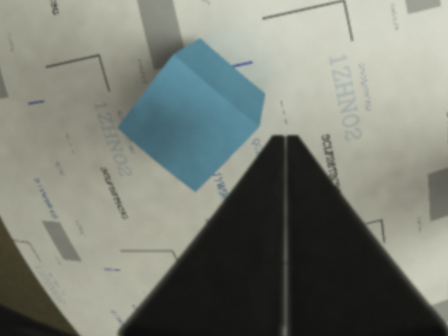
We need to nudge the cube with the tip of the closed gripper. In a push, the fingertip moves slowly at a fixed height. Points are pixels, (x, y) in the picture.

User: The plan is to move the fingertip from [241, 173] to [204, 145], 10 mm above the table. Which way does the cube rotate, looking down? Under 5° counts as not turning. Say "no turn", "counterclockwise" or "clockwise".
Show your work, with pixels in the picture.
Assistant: In the picture, it goes mostly left.
The center of mass is at [196, 110]. Projected to the push's height, it's at [203, 100].
The push's line passes below the center of mass.
Pushing left, below the center of mass, turns it clockwise.
Answer: clockwise
